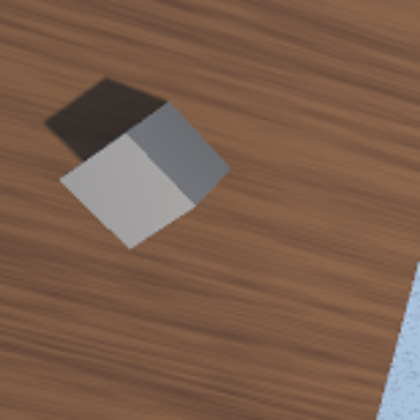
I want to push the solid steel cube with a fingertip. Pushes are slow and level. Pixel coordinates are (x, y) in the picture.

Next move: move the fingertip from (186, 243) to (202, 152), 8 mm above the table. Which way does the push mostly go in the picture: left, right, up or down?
up

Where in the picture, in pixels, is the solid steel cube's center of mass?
(149, 174)

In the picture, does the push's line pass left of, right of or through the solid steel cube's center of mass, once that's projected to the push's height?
Right of it

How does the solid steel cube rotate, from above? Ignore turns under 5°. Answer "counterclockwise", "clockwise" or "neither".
counterclockwise
